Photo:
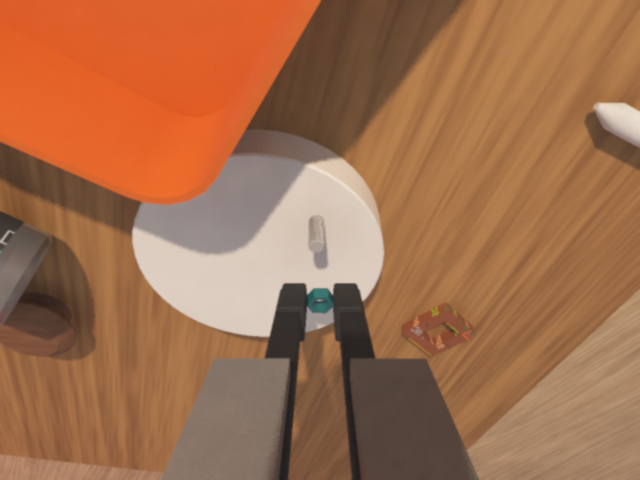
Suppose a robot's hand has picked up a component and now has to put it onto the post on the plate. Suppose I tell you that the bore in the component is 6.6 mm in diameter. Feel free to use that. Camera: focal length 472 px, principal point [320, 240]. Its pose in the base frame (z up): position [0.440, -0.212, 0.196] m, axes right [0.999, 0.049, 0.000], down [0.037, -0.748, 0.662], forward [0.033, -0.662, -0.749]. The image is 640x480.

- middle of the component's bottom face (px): [319, 295]
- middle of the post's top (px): [316, 247]
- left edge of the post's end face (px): [308, 247]
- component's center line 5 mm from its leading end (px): [320, 305]
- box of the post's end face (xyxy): [308, 241, 324, 252]
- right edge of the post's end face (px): [324, 247]
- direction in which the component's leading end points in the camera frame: [-0.05, -0.68, 0.73]
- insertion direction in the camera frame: [0.00, -0.66, 0.75]

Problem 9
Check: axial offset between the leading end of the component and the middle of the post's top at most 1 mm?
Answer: yes
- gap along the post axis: 0.4 mm
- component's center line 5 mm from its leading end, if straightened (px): [319, 305]
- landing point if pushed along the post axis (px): [319, 294]

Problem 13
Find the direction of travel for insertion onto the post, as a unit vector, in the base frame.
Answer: [0.00, 0.00, -1.00]

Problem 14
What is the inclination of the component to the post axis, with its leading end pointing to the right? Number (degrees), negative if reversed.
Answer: -3

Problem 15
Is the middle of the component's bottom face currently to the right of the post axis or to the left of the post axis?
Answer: right

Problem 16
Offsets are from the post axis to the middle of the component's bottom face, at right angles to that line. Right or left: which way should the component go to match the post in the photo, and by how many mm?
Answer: Left, 1.4 mm

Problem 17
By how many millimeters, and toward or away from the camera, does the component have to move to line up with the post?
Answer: 25.5 mm toward the camera.

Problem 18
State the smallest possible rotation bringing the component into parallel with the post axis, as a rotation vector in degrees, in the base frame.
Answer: [-1, -3, 0]
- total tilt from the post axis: 3°
